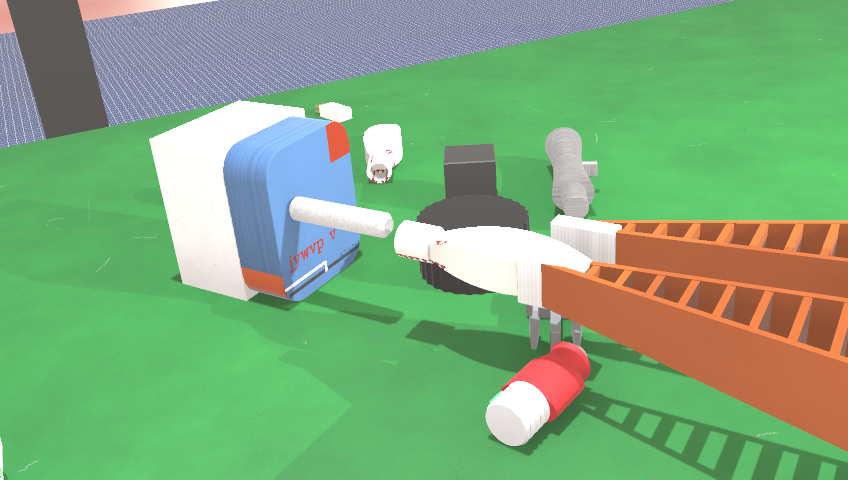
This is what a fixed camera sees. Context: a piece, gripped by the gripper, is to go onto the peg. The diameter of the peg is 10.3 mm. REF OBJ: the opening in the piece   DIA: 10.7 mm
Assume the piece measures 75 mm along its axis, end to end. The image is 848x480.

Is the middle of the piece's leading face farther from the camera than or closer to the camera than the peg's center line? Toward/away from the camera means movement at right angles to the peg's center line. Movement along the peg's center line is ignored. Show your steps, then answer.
Leading end at (403, 238), peg at (389, 226)
Gap along the axis ≈ 8.5 mm
Pushed straight on, it lands at (385, 234)
Its miss has a component of 2.3 px closer to the camera
Scale that way ≈ 1.34 px/mm
Offset = 2.3 / 1.34 = 1.7 mm
Answer: Closer
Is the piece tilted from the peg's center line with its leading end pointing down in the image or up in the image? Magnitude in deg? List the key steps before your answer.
Leading end at (403, 238)
30 mm back along its center line: (472, 252)
If it were straight, that would be at (471, 252)
The difference has a component of 0.5 px down in the image
At about 2.69 px/mm, that's 0.5 / 2.69 = 0.2 mm
Its rear end leans asin(0.2 / 30) = 0° that way
Answer: 0°
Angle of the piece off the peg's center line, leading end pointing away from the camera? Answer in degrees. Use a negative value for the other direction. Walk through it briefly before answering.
Leading end at (403, 238)
30 mm back along its center line: (472, 252)
If it were straight, that would be at (471, 252)
The difference has a component of 1.0 px farther from the camera
At about 1.18 px/mm, that's 1.0 / 1.18 = 0.8 mm
Its rear end leans asin(0.8 / 30) = 2° that way, so its leading end points closer to the camera
Answer: -2
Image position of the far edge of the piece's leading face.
(412, 239)
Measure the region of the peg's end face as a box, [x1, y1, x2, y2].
[384, 218, 393, 234]
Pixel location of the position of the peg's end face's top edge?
(390, 218)
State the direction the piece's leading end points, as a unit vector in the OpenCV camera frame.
[-0.87, -0.18, 0.46]
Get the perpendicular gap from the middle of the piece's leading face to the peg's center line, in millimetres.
4.0 mm
